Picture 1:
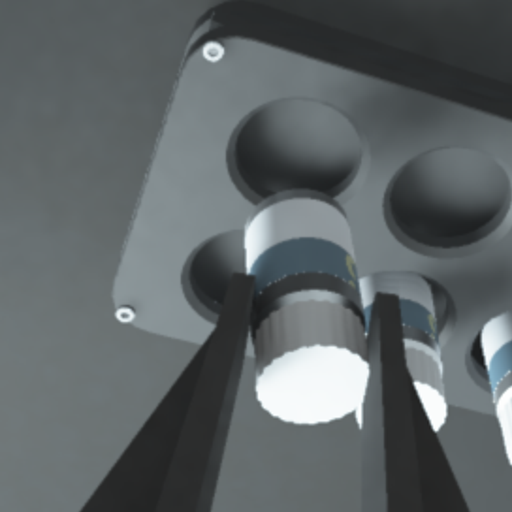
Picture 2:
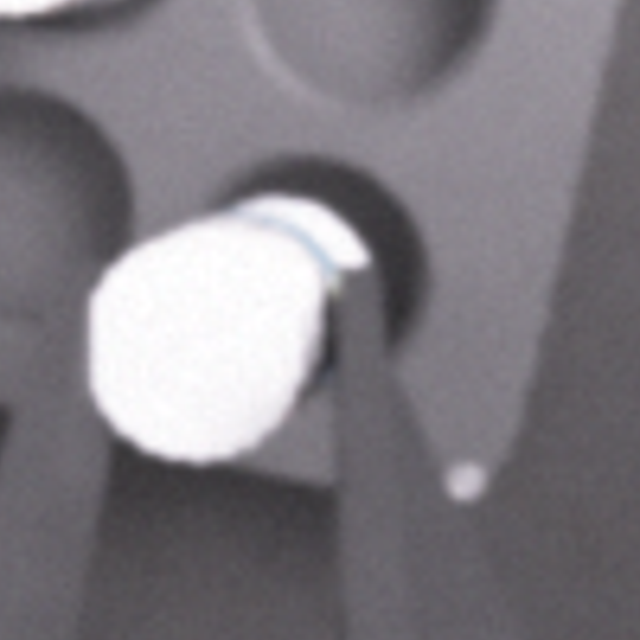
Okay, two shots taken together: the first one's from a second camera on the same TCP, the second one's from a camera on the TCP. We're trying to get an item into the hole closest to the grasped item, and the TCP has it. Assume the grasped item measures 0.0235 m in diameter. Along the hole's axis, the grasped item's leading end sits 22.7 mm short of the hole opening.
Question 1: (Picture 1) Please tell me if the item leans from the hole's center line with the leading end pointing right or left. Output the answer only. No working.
Left

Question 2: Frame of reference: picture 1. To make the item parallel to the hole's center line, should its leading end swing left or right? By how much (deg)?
5° right

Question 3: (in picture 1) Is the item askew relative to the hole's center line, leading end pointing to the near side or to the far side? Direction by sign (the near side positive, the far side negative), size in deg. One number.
4

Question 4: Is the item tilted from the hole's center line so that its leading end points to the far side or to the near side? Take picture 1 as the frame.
Near side

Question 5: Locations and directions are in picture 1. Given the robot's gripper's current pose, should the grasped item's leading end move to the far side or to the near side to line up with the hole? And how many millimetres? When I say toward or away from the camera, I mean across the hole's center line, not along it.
2.8 mm to the near side

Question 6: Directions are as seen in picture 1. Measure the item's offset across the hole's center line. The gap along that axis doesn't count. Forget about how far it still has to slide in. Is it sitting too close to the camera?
No

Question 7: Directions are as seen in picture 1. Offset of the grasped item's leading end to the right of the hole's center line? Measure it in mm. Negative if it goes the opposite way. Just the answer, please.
-0.1

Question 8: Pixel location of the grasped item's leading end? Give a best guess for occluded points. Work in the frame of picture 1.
x=296, y=223

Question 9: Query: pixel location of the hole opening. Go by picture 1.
x=298, y=159

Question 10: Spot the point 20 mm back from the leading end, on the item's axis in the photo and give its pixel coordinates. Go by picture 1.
x=303, y=284

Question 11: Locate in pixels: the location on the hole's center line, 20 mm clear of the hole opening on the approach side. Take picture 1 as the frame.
x=297, y=206

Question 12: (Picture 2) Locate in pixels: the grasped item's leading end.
x=283, y=292

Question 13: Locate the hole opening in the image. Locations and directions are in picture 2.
x=300, y=282

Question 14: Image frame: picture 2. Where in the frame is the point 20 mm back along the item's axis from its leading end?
x=249, y=313

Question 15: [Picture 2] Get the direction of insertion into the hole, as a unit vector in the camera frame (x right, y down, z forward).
[0.08, -0.03, 1.00]

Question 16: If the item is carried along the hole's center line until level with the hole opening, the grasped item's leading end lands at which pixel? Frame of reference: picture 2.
x=299, y=262

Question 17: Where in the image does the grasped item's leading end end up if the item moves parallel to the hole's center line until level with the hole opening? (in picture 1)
x=297, y=168
